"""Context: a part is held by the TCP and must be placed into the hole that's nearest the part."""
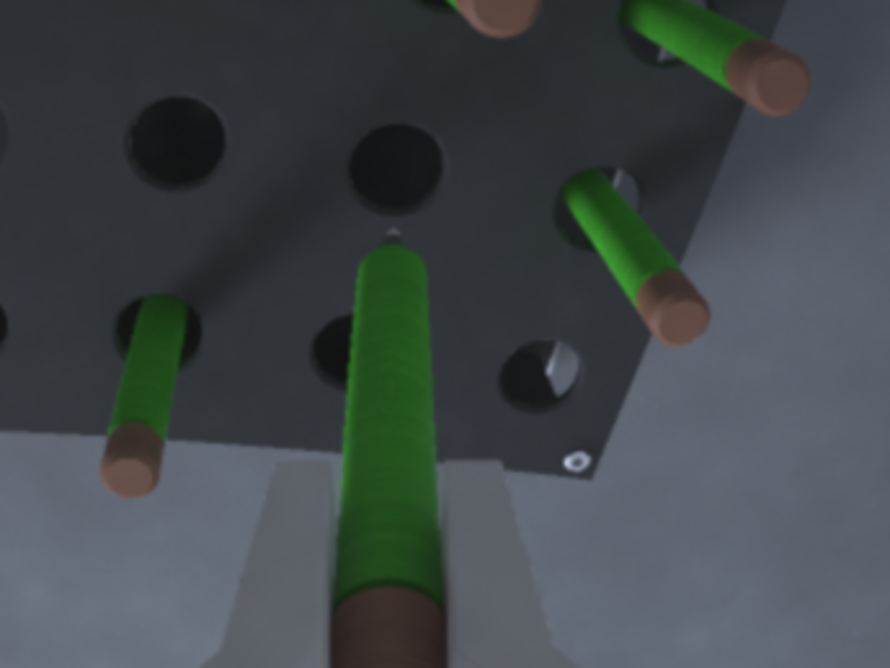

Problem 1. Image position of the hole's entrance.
(397, 169)

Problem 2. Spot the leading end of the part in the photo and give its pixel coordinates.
(393, 231)

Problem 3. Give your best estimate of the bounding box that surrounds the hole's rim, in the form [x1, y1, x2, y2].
[349, 125, 444, 212]

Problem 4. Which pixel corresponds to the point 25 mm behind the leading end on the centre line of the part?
(391, 306)

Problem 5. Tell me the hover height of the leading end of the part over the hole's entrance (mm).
22.1

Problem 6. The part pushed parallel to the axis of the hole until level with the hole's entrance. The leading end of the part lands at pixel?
(381, 182)

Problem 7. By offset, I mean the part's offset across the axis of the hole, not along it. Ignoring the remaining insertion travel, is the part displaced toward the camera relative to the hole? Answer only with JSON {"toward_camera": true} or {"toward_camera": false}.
{"toward_camera": false}

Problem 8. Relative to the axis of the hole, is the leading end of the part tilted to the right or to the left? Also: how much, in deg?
5.5° right

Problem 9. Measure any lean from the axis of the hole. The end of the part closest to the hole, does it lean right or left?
It leans right.

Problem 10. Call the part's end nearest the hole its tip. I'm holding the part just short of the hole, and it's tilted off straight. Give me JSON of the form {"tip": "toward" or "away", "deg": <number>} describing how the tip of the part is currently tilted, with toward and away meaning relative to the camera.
{"tip": "away", "deg": 1.6}

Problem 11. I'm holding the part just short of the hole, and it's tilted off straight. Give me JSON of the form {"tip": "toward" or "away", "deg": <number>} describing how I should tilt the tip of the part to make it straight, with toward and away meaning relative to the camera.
{"tip": "toward", "deg": 1.6}
